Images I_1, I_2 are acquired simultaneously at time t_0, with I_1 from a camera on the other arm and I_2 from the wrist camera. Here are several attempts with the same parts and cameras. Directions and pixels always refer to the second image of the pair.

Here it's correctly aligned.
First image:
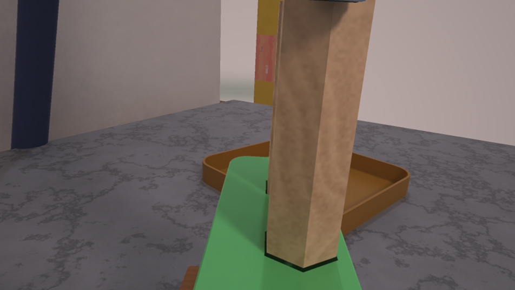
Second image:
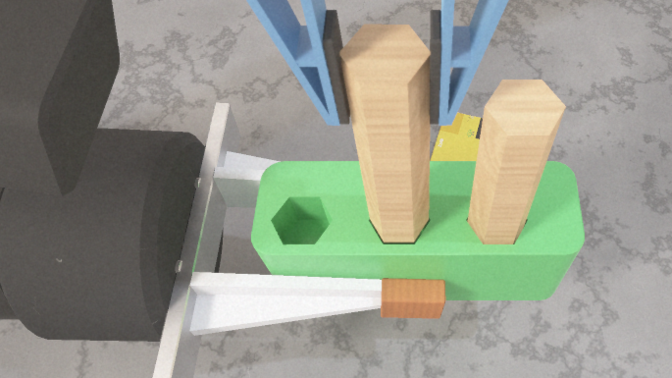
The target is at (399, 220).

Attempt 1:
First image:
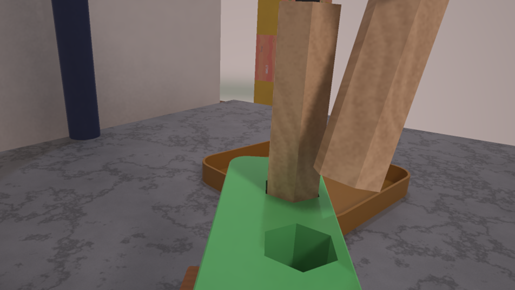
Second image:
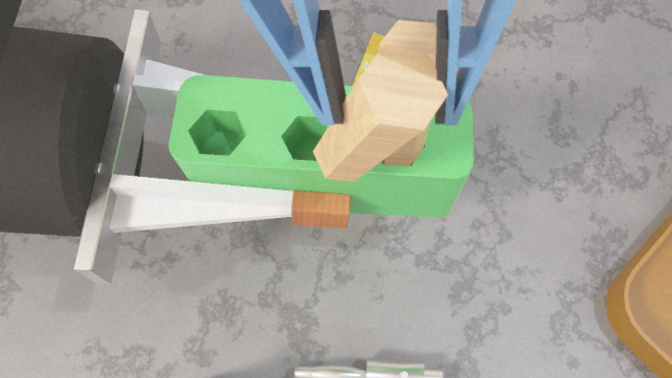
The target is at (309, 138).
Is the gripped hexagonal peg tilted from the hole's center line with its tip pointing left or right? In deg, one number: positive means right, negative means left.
-9
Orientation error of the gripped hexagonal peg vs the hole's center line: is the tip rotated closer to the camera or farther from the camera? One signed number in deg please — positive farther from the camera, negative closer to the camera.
15
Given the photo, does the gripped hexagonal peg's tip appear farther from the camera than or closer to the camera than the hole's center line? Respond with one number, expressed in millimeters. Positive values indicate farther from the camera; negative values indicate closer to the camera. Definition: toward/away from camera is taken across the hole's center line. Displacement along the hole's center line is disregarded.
-15
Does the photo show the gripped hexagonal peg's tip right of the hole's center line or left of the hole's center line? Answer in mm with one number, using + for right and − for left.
11
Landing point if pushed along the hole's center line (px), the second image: (342, 171)
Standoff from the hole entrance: 14 mm

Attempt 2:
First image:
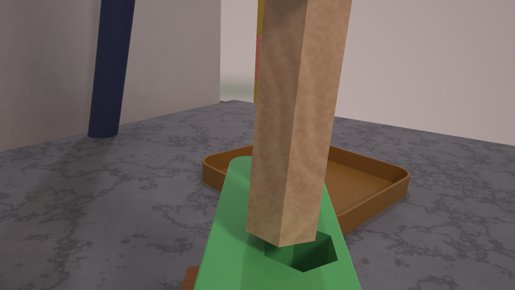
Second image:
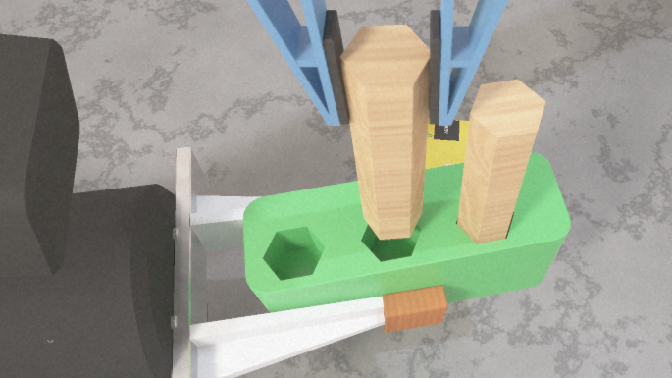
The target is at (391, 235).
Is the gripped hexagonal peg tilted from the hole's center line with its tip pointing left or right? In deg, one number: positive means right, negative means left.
-2
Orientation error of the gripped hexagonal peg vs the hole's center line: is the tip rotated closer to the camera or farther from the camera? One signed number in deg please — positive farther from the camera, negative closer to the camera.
2
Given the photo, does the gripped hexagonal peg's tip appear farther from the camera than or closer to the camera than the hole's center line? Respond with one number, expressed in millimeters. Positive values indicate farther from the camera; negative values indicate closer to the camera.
5
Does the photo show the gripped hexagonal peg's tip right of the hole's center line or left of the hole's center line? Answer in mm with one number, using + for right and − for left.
1
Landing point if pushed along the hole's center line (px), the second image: (393, 221)
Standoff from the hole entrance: 5 mm

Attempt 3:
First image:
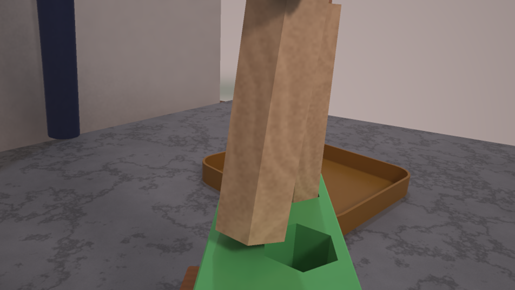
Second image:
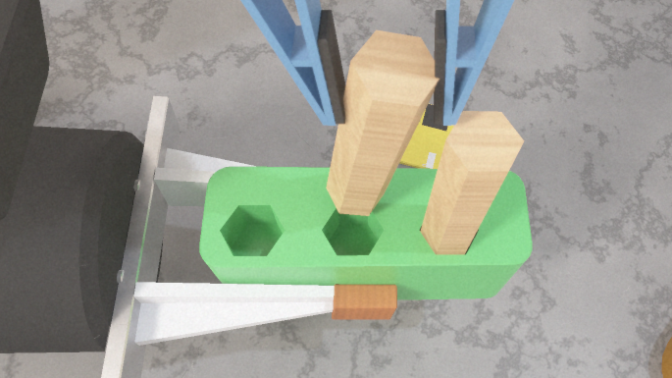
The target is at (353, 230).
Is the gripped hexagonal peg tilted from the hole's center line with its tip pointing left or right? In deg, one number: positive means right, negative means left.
-7
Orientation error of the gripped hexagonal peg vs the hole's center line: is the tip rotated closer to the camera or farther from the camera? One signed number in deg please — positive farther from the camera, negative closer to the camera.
6
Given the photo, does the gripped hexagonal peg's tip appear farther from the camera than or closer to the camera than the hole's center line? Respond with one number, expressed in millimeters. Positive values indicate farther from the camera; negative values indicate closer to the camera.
13
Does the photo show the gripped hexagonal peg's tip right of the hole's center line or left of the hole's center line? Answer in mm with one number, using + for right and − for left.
1
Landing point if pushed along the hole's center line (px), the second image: (355, 195)
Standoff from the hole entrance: 4 mm
